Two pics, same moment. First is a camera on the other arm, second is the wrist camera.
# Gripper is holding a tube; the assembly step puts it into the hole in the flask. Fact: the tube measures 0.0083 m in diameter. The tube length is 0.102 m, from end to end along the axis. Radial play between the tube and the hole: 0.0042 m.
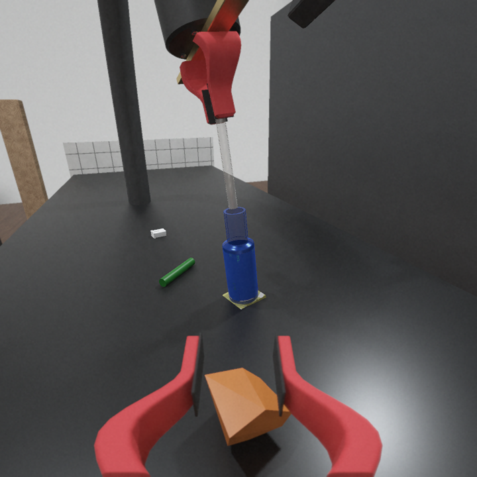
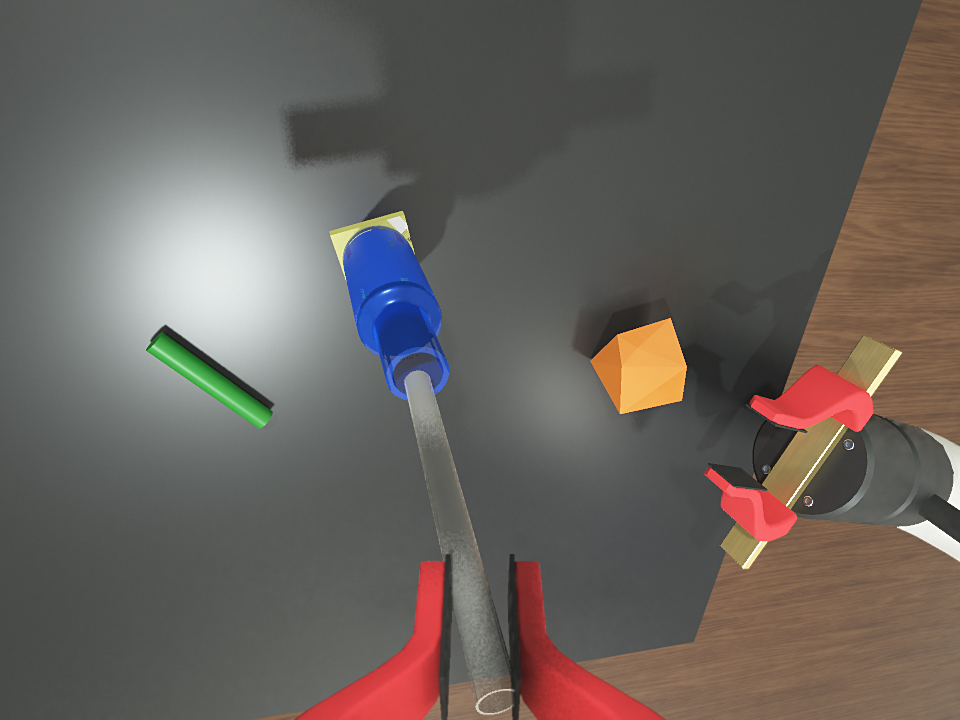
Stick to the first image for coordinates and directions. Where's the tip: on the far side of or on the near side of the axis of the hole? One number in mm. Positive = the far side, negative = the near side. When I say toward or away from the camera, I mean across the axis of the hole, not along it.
+0.5
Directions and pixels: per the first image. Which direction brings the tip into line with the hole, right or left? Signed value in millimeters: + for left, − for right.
-0.9
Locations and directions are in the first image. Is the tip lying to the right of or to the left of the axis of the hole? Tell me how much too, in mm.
0.9 mm left
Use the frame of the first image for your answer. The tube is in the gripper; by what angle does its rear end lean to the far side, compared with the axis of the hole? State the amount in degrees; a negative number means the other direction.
+2
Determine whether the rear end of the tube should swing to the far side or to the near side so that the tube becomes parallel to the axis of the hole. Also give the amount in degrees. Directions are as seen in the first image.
2 degrees to the near side
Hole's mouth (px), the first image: (234, 210)
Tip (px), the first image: (233, 207)
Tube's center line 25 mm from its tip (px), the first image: (229, 181)
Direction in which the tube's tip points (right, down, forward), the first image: [0.13, 0.91, 0.39]
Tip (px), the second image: (417, 381)
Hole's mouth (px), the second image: (418, 374)
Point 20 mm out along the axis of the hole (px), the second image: (430, 411)
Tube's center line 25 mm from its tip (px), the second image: (429, 431)
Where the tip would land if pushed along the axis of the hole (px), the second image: (415, 376)
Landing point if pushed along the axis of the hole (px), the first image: (233, 210)
